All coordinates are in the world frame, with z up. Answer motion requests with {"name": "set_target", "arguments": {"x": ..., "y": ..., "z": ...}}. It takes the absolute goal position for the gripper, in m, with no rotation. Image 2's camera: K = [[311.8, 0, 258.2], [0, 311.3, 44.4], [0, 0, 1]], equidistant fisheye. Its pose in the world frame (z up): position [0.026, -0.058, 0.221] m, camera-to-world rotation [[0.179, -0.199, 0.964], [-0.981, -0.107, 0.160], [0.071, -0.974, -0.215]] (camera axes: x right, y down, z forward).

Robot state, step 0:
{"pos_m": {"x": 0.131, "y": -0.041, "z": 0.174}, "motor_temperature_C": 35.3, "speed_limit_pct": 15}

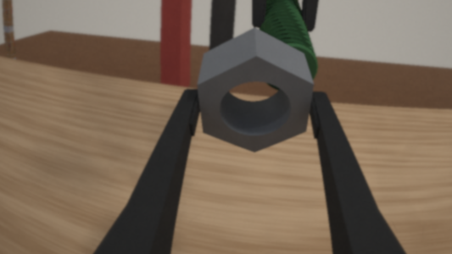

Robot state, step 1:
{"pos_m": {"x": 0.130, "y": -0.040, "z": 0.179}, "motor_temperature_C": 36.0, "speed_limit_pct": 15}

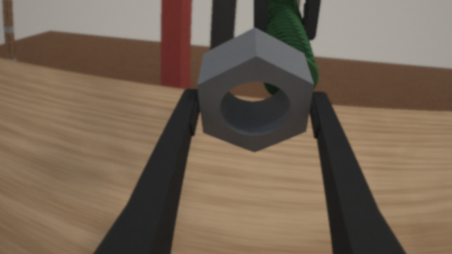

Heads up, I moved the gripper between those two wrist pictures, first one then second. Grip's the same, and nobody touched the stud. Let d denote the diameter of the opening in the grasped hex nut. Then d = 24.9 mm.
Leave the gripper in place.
{"name": "set_target", "arguments": {"x": 0.130, "y": -0.040, "z": 0.179}}
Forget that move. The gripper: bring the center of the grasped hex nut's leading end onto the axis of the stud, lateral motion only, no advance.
{"name": "set_target", "arguments": {"x": 0.133, "y": -0.055, "z": 0.178}}
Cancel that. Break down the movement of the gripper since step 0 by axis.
{"x": -0.001, "y": 0.001, "z": 0.005}
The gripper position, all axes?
{"x": 0.130, "y": -0.040, "z": 0.179}
